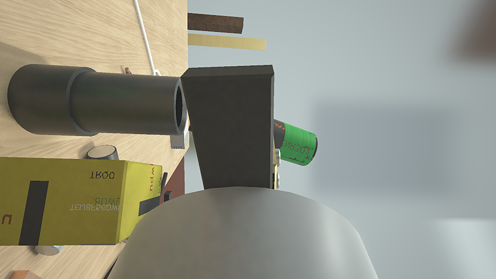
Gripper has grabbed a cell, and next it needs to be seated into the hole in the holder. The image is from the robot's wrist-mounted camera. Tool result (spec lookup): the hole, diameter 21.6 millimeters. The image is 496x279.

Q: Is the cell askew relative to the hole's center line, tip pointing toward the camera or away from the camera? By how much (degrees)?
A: toward, 11°
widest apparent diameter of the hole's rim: 43 px
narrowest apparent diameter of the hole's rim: 9 px
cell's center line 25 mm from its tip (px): (238, 126)
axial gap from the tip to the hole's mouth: 5.9 mm
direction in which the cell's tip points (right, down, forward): [-0.91, -0.30, -0.29]
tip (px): (193, 111)
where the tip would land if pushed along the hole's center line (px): (182, 110)
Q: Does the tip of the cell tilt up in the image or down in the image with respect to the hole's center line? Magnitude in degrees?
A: up, 17°
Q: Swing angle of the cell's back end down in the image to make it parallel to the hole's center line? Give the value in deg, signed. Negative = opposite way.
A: -17
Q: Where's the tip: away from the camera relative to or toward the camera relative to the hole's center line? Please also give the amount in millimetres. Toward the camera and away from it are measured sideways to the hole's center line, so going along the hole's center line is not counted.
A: Hard to tell from this view: somewhere between 4.0 mm toward and 6.0 mm away. I'd look again from closer, or from another side.
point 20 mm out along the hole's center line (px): (221, 108)
